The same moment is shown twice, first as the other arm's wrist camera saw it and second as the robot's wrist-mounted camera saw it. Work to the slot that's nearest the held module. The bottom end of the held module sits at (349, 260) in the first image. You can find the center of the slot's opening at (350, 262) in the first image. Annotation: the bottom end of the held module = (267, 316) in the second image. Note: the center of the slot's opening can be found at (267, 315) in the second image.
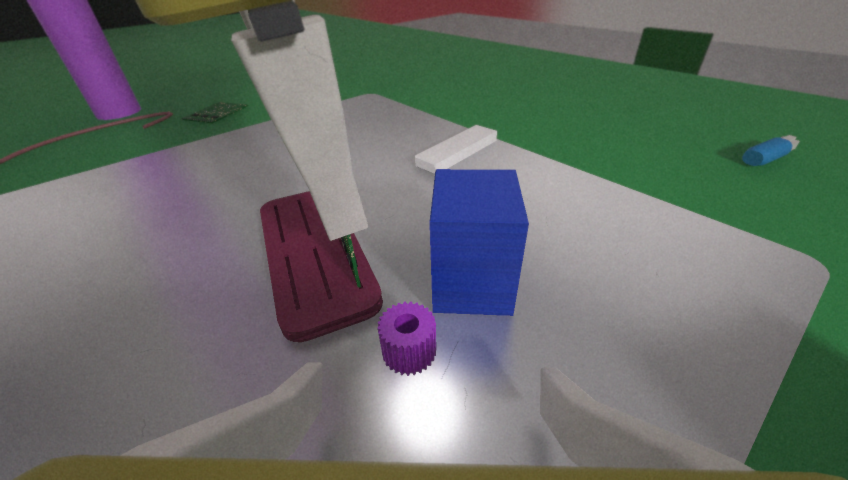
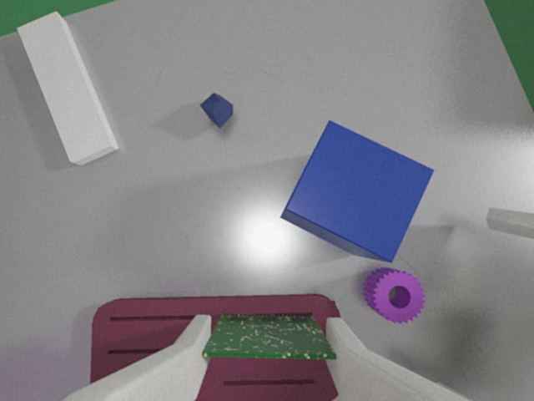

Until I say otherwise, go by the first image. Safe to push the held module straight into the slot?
No. Twist the held module 3° anticlockwise, as seen from its tail end. Then guide it straight in.
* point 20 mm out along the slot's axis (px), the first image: (344, 233)
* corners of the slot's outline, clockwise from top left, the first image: (338, 239), (342, 238), (363, 288), (359, 289)
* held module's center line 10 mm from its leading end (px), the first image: (347, 246)
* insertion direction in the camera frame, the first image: [0.04, 0.79, 0.61]
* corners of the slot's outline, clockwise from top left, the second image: (222, 314), (312, 312), (312, 316), (222, 319)
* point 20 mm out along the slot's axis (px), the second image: (267, 325)
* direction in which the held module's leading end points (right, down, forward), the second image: [0.01, 0.12, 0.99]
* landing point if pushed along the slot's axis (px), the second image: (267, 315)
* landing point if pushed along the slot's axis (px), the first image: (350, 261)
